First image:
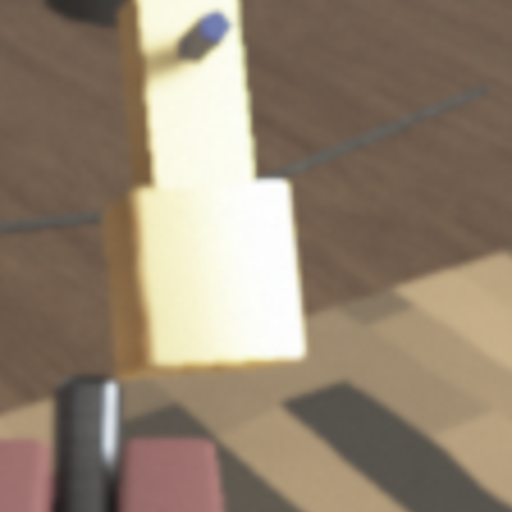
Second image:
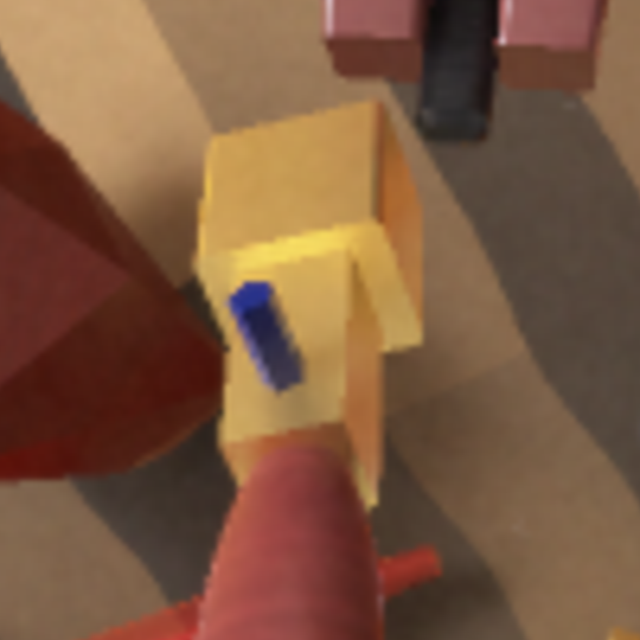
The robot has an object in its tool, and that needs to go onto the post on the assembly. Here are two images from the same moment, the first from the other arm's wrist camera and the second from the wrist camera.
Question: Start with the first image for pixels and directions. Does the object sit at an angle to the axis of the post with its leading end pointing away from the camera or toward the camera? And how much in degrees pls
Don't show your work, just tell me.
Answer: 8° away
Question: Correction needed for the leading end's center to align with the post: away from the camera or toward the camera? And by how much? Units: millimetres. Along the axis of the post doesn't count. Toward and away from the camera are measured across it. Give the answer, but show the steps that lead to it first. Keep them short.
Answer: The first image: leading end at (209, 368), post at (89, 378)
The second image: leading end at (317, 176), post at (451, 134)
Let g be the gap along the axis, d the offset away from the first image's camera, and s the offset to the right in the first image
s ≈ 9.5 mm
In the first image it looks 0.9 mm out along the axis: 0.98 g - 0.19 d + 0.01 s = 0.9
In the second image it looks 4.2 mm out along the axis: 0.69 g + 0.71 d + 0.09 s = 4.2
Solving: g = 1.5 mm, d = 3.3 mm
Final answer: 3.3 mm toward
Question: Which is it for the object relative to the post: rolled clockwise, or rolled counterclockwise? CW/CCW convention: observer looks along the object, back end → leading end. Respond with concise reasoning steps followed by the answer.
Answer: Across its leading end, its midline runs from (130, 374) to (285, 362)
Matched to the post, that would run from (128, 376) to (289, 361)
So it's rolled about 15° counterclockwise
Final answer: Counterclockwise
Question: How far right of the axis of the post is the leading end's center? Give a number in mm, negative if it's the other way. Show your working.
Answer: Leading end at (209, 368), post at (89, 378)
Gap along the axis ≈ 1.5 mm
Pushed straight on, it lands at (209, 386)
Its miss has a component of 120.0 px right
Scale that way ≈ 12.57 px/mm
Offset = 120.0 / 12.57 = 9.5 mm
Final answer: 9.5
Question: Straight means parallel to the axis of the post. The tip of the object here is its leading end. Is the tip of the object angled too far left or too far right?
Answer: Too far right
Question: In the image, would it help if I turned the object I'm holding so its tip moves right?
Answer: No
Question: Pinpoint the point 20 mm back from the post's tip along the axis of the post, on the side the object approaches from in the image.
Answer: (93, 136)
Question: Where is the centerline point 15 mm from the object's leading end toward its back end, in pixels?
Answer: (191, 186)
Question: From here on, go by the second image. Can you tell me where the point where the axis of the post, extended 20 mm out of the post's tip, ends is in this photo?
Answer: (423, 347)
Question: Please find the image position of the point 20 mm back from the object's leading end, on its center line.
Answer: (306, 361)
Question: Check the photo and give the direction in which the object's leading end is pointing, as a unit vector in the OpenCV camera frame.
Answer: [0.02, -0.67, 0.74]
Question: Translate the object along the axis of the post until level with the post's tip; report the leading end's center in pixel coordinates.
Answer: (320, 162)
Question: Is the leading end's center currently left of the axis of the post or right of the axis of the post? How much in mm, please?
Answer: 8.9 mm left
